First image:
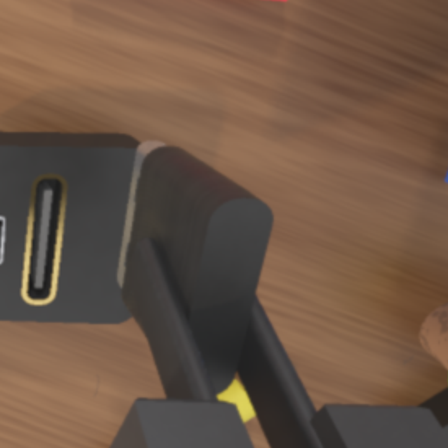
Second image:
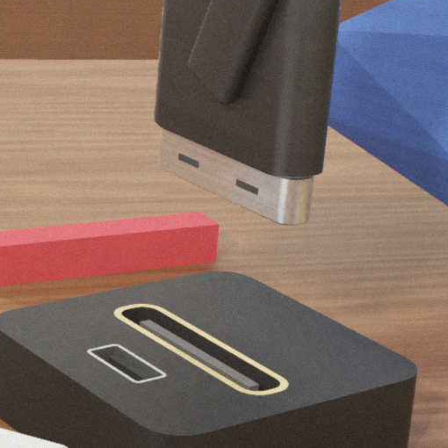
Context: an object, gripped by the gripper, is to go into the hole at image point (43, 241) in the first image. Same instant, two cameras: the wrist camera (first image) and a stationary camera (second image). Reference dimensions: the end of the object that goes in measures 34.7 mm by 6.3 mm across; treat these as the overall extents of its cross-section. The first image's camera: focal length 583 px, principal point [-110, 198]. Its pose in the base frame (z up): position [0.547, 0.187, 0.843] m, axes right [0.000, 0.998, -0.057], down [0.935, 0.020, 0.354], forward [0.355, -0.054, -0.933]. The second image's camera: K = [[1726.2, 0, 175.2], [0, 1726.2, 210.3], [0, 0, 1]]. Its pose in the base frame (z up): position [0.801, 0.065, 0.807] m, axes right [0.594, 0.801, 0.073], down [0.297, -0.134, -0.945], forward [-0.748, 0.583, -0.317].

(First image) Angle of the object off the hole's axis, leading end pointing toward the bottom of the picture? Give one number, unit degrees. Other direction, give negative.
0

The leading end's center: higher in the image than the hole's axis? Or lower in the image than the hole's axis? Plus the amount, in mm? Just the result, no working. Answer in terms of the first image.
14.9 mm higher

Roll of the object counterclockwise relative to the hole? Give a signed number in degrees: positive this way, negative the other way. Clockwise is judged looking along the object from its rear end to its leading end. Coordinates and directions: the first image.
0

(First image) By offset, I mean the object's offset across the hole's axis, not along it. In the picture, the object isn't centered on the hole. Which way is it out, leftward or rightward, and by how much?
Rightward, 16.3 mm

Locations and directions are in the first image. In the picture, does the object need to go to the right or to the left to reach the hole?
It needs to go to the left.

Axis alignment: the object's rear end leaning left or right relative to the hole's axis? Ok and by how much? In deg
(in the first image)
1° right

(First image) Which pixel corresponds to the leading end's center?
[140, 216]

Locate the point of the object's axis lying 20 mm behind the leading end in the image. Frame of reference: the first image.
[178, 257]

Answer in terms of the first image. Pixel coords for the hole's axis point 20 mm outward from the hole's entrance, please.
[60, 278]

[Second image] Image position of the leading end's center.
[230, 192]

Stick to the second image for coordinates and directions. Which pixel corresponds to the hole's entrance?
[197, 347]

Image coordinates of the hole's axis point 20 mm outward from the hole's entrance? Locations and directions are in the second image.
[207, 223]

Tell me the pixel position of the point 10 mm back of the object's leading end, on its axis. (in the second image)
[236, 133]

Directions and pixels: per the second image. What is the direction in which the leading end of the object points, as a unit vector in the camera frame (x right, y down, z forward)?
[-0.08, 0.95, 0.31]

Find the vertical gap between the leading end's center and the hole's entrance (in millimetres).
18.1

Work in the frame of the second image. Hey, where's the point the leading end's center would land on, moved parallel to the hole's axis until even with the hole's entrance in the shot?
[221, 297]

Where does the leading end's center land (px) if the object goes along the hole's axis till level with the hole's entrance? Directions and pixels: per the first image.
[115, 189]
